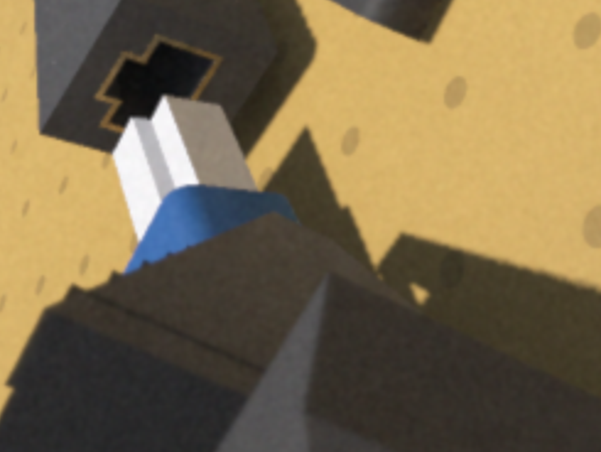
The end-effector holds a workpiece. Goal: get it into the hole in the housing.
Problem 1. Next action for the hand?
Tilt the workpiece's rear end 6° to the left and 3° toward the viewer, pivoting on its tip. Twist it 5° clockwise, as seen from its rear end. Move the workpiece 1.4 mm toward the viewer. Then push it straight in.
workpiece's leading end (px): [170, 141]
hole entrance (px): [161, 91]
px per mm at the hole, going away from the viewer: 7.1
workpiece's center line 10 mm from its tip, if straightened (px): [182, 203]
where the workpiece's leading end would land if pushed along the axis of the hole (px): [161, 101]
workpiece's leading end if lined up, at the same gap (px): [170, 131]
